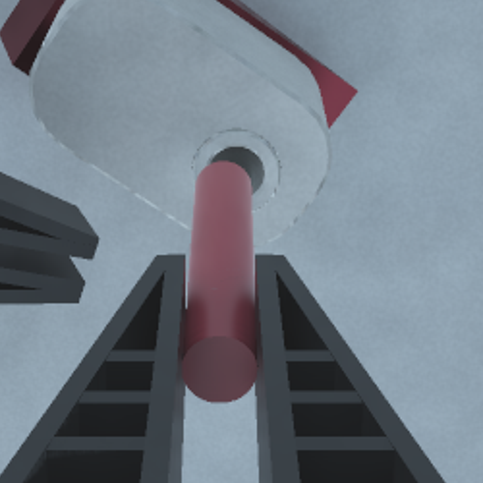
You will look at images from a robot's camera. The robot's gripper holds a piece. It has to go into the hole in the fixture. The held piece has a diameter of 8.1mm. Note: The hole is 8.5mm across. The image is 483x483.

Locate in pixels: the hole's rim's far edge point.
[236, 200]
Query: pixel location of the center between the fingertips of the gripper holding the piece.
[220, 308]
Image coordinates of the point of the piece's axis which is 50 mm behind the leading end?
[219, 348]
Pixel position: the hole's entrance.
[236, 174]
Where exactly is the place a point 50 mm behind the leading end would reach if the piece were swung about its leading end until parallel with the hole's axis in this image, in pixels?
[223, 345]
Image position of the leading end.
[223, 188]
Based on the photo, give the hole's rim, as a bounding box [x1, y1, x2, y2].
[208, 147, 264, 200]
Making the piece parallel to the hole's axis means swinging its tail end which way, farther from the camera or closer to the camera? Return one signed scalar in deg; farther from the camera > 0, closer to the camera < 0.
0
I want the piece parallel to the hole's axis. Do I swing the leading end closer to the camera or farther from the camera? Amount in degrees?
0 deg
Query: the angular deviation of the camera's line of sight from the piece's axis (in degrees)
20 deg
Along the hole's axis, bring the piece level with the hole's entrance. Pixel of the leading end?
[223, 160]
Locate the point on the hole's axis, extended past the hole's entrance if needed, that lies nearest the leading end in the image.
[237, 202]
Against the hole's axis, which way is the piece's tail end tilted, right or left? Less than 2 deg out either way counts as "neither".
neither
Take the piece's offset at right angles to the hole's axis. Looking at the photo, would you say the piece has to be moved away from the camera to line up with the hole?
Yes
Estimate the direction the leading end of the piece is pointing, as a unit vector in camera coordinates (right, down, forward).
[0.01, -0.41, 0.91]
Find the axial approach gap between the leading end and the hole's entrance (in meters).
0.0120 m
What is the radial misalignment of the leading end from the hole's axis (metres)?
0.0030 m
